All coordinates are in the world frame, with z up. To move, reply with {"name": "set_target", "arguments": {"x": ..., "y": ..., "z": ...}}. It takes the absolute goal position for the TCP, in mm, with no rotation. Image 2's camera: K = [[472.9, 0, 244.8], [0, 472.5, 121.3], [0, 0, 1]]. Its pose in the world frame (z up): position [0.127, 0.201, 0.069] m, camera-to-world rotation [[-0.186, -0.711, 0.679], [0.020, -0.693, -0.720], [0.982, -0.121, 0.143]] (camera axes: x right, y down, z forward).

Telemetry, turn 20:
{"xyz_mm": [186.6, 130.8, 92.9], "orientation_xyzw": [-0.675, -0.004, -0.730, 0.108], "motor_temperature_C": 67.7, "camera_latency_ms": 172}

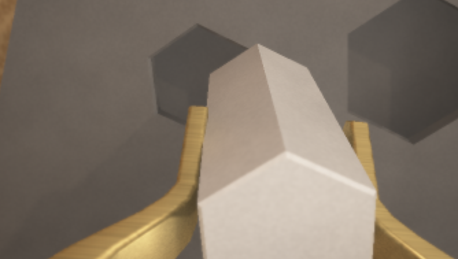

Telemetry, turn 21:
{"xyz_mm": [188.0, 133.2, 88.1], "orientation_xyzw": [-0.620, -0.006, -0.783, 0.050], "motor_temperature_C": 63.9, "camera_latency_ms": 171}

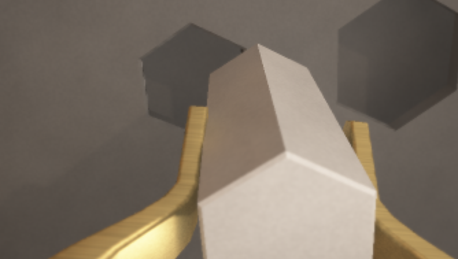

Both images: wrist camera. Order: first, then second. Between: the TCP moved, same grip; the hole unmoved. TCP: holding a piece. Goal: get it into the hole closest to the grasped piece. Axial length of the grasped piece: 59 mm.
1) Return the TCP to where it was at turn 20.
{"name": "set_target", "arguments": {"x": 186.6, "y": 130.8, "z": 92.9}}
